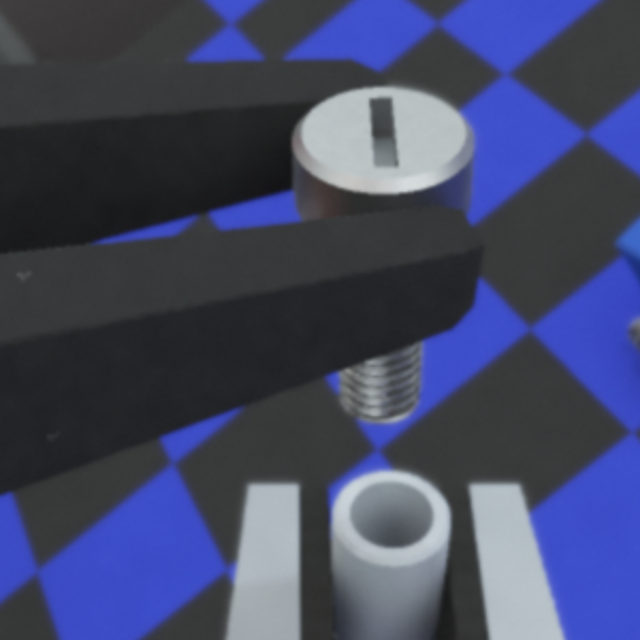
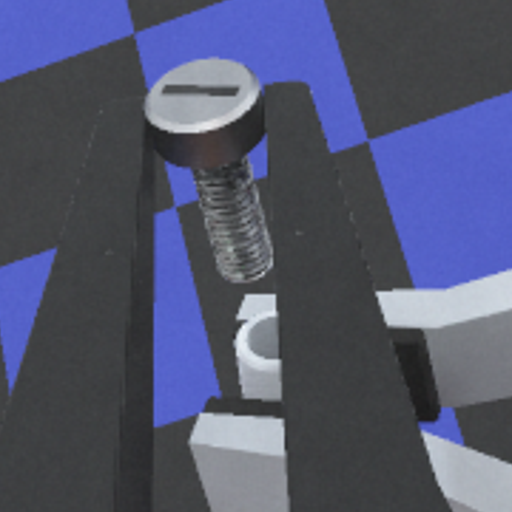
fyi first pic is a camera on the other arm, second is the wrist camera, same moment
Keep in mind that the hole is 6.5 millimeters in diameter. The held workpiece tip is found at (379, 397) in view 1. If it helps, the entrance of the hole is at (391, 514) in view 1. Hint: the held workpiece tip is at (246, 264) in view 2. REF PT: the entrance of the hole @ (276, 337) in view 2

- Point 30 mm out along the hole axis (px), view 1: (415, 220)
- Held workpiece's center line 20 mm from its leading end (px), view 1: (382, 169)
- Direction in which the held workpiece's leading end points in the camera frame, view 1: [0.03, 0.76, 0.65]
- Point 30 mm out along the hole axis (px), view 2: (246, 115)
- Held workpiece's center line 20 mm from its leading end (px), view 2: (206, 113)
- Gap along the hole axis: 11.5 mm
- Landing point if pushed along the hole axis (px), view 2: (258, 344)
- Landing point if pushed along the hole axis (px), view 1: (373, 496)
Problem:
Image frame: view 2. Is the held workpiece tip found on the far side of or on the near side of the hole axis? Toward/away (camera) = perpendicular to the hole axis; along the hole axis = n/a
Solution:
Near side
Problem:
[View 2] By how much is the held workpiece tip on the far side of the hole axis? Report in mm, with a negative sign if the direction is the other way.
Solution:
-0.7
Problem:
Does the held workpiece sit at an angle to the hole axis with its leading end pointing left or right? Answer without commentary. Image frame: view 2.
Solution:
Right
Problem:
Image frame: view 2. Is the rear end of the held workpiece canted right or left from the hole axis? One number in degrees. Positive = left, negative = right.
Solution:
5
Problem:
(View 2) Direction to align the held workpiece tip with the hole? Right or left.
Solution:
Right
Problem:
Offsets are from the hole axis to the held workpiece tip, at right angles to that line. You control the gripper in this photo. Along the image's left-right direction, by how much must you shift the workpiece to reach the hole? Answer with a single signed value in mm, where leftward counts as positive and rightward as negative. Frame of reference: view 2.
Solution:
-2.0 mm
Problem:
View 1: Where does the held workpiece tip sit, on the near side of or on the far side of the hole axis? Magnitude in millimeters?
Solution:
Far side, 1.5 mm
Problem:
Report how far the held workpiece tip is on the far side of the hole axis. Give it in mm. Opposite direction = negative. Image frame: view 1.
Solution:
1.5
